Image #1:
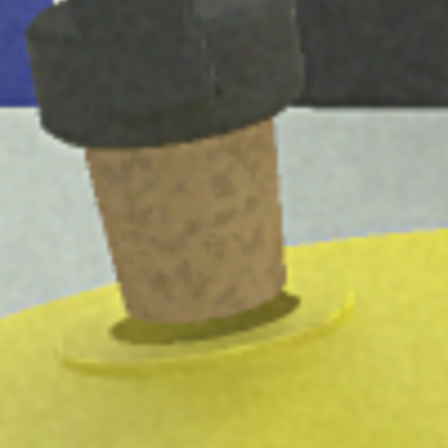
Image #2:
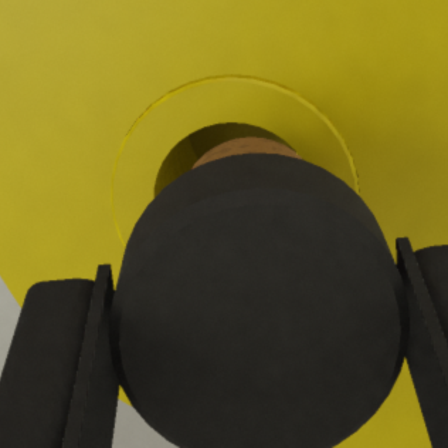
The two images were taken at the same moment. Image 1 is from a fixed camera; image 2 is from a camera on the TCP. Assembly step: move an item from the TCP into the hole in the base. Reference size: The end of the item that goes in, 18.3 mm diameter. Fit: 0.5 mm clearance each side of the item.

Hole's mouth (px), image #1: (204, 316)
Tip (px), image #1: (205, 292)
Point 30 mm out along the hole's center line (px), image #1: (156, 21)
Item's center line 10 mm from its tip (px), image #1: (189, 196)
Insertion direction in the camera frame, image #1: [0.13, 0.98, 0.18]
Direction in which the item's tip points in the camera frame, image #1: [0.12, 0.95, 0.28]
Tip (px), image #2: (250, 204)
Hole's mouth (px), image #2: (233, 200)
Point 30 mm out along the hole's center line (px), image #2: (201, 331)
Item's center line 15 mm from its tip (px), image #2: (255, 261)
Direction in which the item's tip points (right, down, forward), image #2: [-0.06, -0.18, 0.98]
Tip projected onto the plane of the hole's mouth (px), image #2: (252, 194)
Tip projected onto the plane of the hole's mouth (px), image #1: (210, 321)
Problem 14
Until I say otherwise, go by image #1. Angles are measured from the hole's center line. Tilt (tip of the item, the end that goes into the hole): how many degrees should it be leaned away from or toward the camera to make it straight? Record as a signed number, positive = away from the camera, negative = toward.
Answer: -6°
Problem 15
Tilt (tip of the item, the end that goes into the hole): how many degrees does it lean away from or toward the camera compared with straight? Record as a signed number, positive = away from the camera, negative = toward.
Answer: 6°
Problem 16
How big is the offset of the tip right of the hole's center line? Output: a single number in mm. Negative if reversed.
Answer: +0.5
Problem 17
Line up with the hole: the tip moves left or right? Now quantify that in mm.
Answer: 0.5 mm left
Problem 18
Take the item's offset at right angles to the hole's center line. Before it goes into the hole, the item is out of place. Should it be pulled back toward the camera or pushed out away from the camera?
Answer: Pushed out
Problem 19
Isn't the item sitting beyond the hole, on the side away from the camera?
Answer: No
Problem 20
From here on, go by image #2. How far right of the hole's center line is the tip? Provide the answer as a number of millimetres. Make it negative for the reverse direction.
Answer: +2.0
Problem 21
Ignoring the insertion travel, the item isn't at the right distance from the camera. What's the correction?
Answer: Move it farther from the camera.
